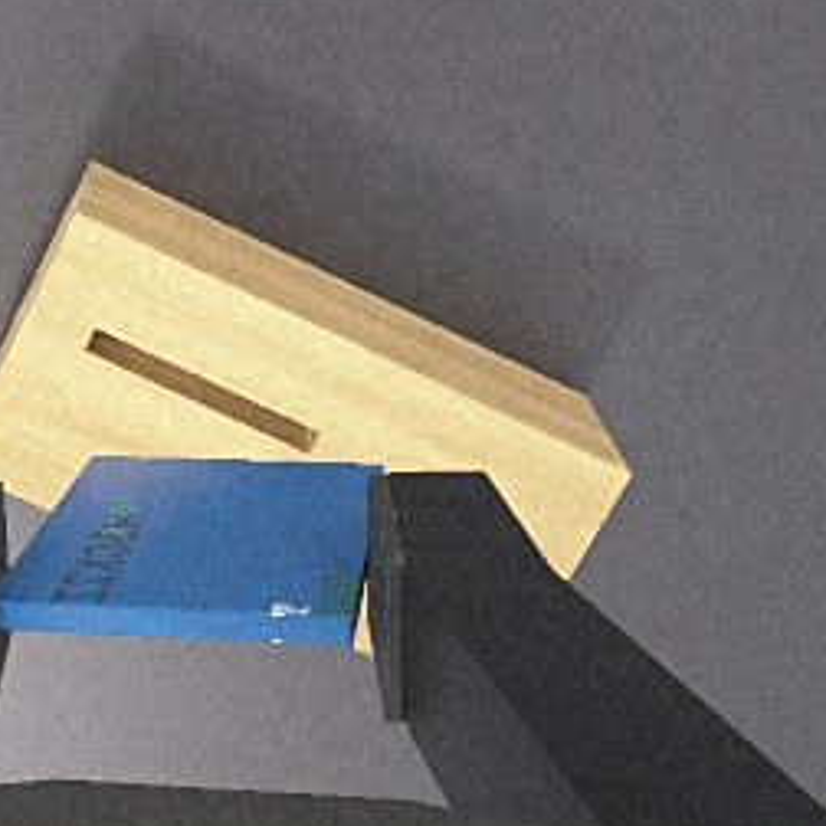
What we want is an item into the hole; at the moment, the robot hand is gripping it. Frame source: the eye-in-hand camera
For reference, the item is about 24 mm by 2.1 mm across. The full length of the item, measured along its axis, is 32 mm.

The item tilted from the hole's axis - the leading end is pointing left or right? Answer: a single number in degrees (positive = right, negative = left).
9
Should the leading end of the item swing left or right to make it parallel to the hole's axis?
left
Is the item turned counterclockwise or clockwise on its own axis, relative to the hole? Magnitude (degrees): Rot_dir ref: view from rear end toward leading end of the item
counterclockwise, 28°
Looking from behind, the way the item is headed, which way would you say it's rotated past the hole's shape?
Counterclockwise.
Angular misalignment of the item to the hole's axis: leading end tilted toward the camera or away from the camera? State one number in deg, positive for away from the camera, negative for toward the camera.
4
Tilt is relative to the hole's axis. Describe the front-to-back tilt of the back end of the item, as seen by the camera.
Leaning toward the camera
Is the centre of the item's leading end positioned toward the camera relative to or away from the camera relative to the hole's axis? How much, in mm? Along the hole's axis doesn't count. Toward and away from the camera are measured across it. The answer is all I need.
toward, 3.7 mm
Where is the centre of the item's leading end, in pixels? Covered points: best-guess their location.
[237, 470]
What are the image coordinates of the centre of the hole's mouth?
[202, 391]
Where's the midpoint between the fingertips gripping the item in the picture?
[187, 551]
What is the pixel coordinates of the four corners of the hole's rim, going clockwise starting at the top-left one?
[95, 327], [320, 432], [308, 454], [83, 350]
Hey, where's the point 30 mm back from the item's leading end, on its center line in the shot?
[172, 611]
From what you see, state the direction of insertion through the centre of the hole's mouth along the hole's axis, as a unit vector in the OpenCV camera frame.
[0.01, -0.29, 0.96]
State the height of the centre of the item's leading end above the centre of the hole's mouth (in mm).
29.5 mm
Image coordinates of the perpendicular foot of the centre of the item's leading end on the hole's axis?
[202, 513]
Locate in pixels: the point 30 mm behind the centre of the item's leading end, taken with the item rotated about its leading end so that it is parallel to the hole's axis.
[245, 644]
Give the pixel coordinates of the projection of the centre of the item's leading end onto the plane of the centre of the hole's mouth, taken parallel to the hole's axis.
[232, 355]
